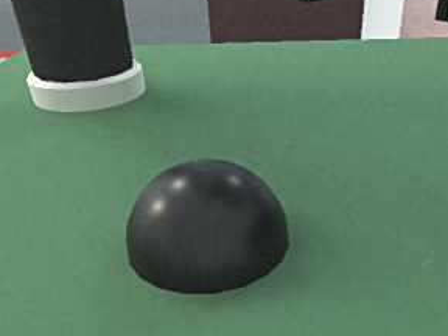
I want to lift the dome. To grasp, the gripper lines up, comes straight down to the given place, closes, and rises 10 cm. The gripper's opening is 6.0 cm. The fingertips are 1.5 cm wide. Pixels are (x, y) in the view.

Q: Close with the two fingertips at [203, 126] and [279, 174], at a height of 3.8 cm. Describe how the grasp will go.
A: The fingers miss it, and close on air.
